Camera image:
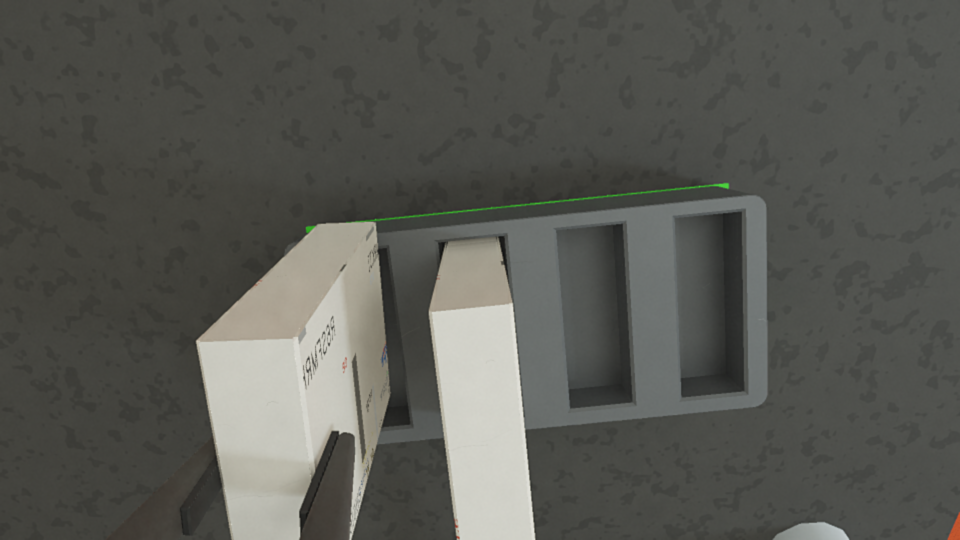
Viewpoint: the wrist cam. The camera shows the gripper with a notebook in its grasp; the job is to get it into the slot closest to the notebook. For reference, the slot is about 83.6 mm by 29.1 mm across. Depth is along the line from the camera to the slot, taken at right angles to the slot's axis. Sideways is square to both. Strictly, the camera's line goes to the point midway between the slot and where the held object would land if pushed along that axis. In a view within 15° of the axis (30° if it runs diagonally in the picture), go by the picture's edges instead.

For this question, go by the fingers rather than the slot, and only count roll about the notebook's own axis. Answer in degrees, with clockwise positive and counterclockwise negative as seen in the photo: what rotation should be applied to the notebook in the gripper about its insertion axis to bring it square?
+4.2°
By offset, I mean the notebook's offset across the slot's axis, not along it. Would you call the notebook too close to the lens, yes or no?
Yes
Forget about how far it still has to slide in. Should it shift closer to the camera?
No
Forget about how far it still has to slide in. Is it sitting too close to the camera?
Yes
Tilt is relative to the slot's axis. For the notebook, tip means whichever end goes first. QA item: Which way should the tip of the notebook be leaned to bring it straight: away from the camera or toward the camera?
The tip should be leaned 4.0° away from the camera.
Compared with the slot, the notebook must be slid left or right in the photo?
Right
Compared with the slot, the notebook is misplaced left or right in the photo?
Left
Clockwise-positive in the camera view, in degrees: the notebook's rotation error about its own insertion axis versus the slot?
3.6°
